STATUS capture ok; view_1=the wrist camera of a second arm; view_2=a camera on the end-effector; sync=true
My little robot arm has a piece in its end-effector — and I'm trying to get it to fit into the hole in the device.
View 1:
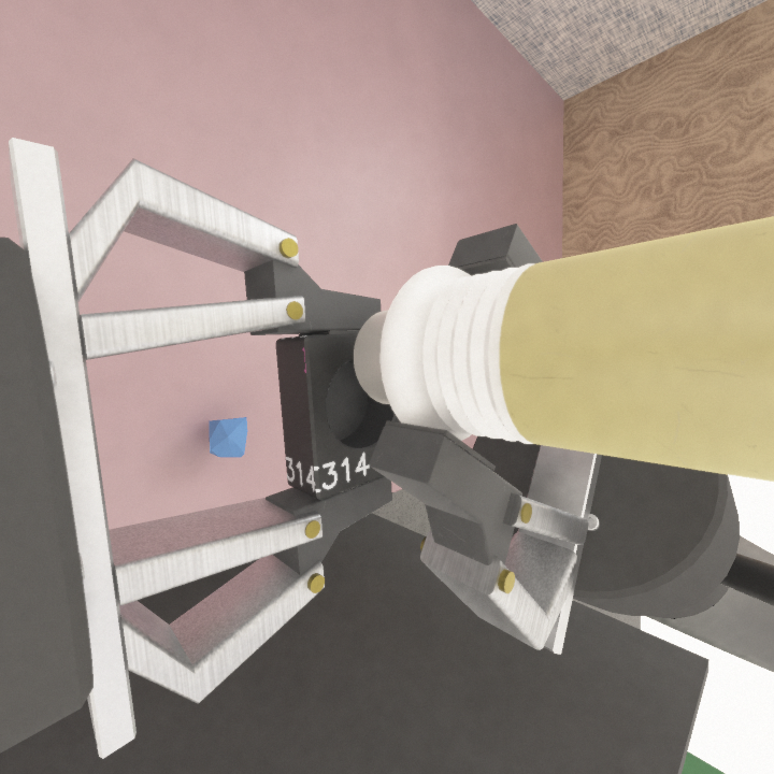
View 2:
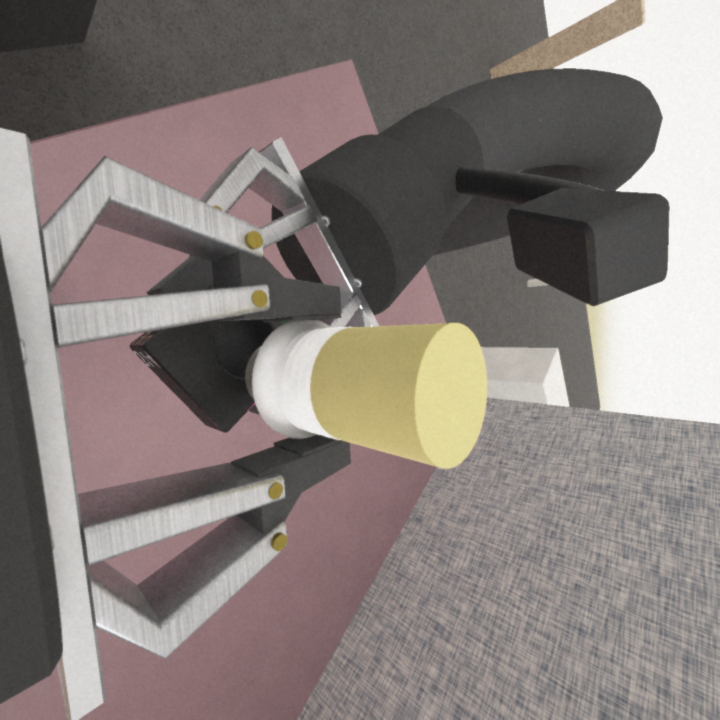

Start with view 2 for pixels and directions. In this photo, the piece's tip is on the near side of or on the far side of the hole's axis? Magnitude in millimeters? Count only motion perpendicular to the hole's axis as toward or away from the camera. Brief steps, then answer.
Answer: View 2: tip at (273, 374), hole at (248, 344)
View 1: tip at (387, 357), hole at (364, 403)
Let g be the gap along the axis, d the offset away from view 2's camera, and s the offset downward in view 2
s ≈ 11.0 mm
In view 2 it looks 9.5 mm out along the axis: 0.49 g + 0.87 d - 0.07 s = 9.5
In view 1 it looks 4.8 mm out along the axis: 0.65 g - 0.65 d + 0.39 s = 4.8
Solving: g = 8.1 mm, d = 7.3 mm
Answer: 7.3 mm to the far side
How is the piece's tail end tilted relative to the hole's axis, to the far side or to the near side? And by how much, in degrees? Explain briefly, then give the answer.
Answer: If it were straight, the piece would be seen about 33° from end-on
It's seen about 33° from end-on
Its tail end leans 33 - 33 = 0°
Answer: 0 degrees
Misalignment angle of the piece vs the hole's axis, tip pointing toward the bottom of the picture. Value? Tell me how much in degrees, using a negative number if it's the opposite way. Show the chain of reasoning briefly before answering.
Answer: Tip at (273, 374)
50 mm back along its center line: (369, 385)
If it were straight, that would be at (369, 385)
The difference has a component of 0.0 px toward the top of the picture
At about 3.43 px/mm, that's 0.0 / 3.43 = 0.0 mm
Its tail end leans asin(0.0 / 50) = 0° that way
Answer: 0
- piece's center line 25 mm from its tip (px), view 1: (463, 356)
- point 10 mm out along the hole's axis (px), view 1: (388, 405)
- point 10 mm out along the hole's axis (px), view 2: (262, 344)
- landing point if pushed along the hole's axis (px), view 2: (262, 373)
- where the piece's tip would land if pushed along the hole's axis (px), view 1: (368, 357)
